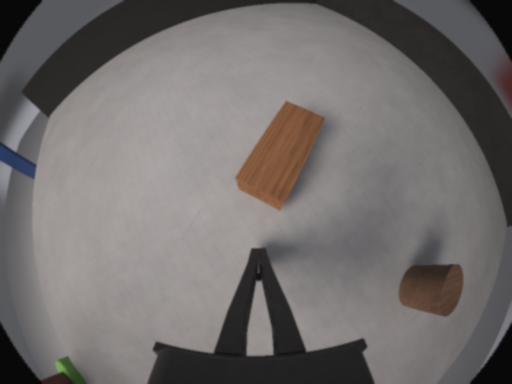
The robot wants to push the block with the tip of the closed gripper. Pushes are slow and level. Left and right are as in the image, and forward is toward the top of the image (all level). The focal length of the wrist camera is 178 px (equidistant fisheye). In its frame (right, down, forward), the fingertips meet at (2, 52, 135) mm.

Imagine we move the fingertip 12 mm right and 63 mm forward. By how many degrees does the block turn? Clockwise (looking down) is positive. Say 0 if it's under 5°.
0

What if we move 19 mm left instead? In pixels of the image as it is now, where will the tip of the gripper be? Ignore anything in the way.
(234, 257)

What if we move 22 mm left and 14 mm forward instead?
(231, 239)

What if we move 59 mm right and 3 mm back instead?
(328, 256)

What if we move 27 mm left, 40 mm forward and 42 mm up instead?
(215, 193)
